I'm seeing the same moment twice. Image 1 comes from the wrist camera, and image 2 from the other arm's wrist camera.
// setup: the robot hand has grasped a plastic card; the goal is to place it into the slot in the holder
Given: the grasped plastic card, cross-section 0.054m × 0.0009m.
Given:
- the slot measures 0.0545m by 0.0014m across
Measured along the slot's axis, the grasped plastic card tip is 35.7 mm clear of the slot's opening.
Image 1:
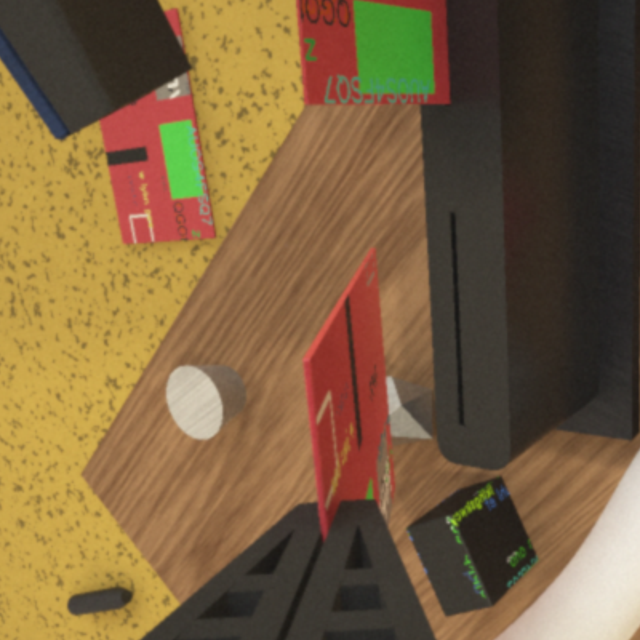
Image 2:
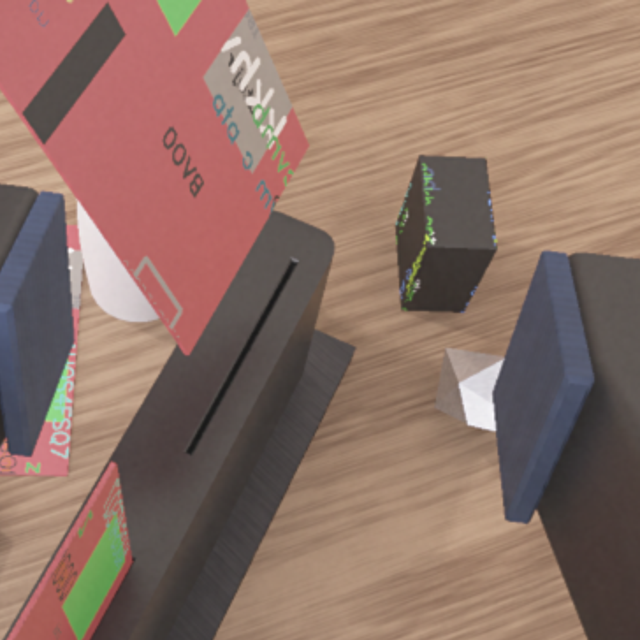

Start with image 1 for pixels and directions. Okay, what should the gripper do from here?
Tilt the plastic card's rear end 12.7 degrees toward the top of the picture and 27.5 degrees further from the camera, pivoting on its leading end. Shift the plastic card 0.0036 m toward the top of the picture and 0.0009 m further from the camera. Then push it straight in.
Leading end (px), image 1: [383, 371]
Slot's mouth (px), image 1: [456, 322]
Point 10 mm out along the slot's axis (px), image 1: [435, 331]
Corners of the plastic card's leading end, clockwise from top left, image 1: [371, 254], [376, 253], [394, 480], [390, 480]
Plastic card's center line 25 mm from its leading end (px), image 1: [373, 408]
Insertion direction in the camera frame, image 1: [0.49, -0.24, 0.84]
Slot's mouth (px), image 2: [244, 351]
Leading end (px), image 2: [251, 244]
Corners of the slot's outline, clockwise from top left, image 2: [290, 262], [295, 264], [193, 450], [187, 447]
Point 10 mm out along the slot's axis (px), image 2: [247, 329]
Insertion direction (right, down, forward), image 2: [-0.04, 0.41, 0.91]
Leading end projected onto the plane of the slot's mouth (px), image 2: [240, 337]
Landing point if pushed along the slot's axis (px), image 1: [464, 334]
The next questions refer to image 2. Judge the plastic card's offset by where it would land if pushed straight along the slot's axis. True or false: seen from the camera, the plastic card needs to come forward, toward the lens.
True
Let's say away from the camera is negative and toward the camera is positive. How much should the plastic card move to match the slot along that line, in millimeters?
+3.5 mm
